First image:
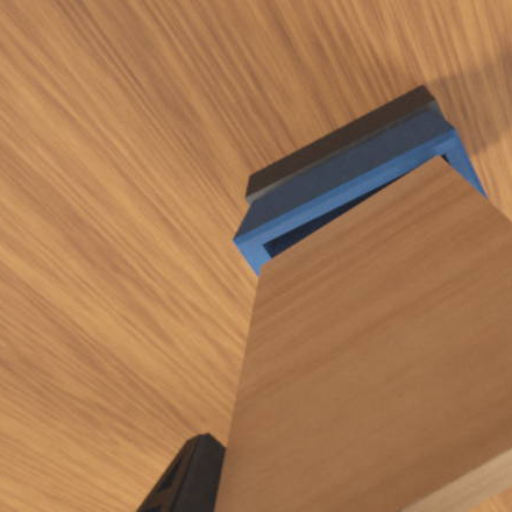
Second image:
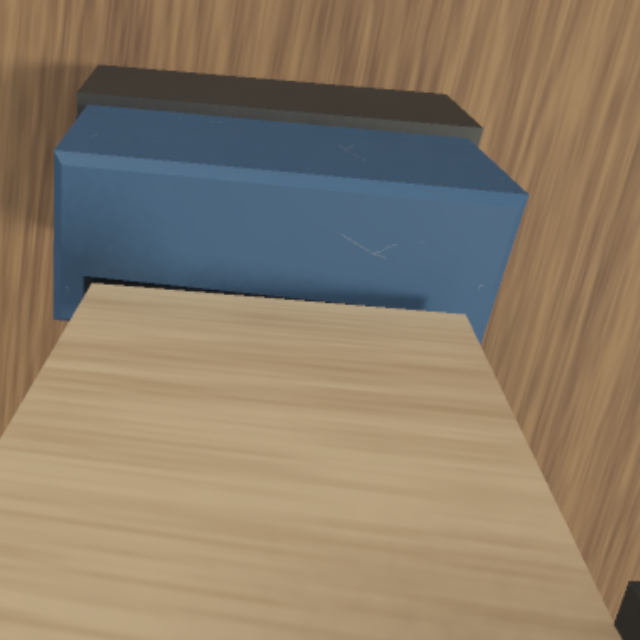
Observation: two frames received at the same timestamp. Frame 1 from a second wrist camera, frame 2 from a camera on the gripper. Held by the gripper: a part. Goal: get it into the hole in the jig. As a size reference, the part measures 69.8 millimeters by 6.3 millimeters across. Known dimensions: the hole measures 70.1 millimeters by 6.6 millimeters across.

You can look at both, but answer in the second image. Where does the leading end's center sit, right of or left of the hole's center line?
Right
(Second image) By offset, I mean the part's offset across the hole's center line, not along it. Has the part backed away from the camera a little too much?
No
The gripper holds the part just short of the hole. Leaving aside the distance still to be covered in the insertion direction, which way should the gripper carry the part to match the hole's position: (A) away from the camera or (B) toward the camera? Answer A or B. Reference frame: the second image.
A
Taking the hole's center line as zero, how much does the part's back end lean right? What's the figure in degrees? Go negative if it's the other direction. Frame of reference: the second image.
-4
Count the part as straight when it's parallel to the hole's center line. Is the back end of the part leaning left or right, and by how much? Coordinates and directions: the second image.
Left, 4°
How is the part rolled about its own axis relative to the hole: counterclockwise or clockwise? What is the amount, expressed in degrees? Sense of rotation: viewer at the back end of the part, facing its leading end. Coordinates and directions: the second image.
Counterclockwise, 4°
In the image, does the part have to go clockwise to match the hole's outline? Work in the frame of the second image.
Yes.
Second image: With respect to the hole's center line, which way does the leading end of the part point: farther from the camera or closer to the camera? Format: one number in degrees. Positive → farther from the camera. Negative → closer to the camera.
3
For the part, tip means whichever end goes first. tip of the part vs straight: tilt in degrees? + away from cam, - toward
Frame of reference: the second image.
+3°
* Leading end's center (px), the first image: [353, 217]
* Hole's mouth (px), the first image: [355, 208]
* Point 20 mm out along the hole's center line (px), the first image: [356, 237]
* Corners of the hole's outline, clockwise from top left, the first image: [261, 244], [445, 153], [453, 170], [271, 259]
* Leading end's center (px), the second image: [269, 312]
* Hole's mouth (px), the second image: [259, 309]
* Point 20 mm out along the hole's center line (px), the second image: [264, 369]
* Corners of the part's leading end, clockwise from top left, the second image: [92, 282], [465, 313], [459, 343], [93, 310]
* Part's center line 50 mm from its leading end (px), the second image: [258, 504]
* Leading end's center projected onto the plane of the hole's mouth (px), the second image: [268, 303]
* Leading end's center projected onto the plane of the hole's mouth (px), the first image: [352, 213]
